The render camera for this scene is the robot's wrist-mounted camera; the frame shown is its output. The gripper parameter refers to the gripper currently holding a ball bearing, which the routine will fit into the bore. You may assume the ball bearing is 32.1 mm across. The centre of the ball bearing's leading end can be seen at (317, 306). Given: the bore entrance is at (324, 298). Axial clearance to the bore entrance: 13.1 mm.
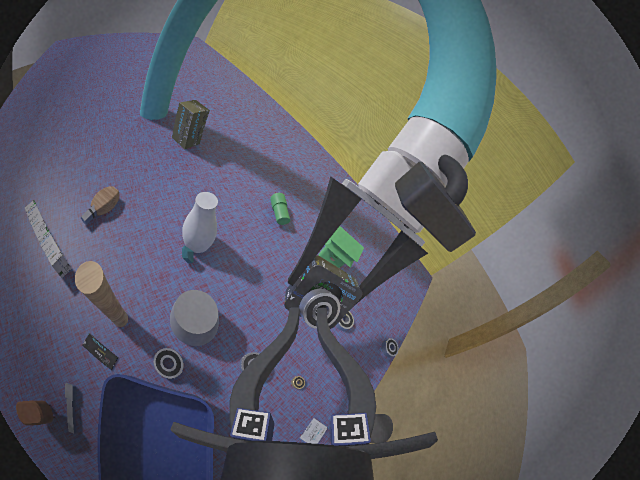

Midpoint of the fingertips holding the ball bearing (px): (308, 310)
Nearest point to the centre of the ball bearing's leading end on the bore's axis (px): (326, 306)
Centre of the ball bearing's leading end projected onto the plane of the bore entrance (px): (316, 298)
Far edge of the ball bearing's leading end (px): (320, 322)
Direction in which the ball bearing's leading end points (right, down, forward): [-0.39, -0.15, 0.91]
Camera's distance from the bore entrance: 20.1 cm

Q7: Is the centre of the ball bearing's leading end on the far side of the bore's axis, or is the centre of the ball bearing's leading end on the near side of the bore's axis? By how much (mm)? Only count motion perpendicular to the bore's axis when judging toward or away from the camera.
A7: 1.3 mm to the near side

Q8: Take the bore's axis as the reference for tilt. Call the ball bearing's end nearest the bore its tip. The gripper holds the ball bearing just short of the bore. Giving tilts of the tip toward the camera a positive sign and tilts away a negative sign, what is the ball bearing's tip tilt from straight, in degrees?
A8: -7°

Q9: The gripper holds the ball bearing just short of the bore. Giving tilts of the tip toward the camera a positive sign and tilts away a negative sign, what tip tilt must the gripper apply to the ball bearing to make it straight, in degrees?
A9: +7°
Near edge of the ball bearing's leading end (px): (314, 289)

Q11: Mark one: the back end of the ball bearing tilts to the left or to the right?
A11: right

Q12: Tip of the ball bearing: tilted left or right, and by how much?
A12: Left by 19°
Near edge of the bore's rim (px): (322, 282)
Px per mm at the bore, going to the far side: 0.9
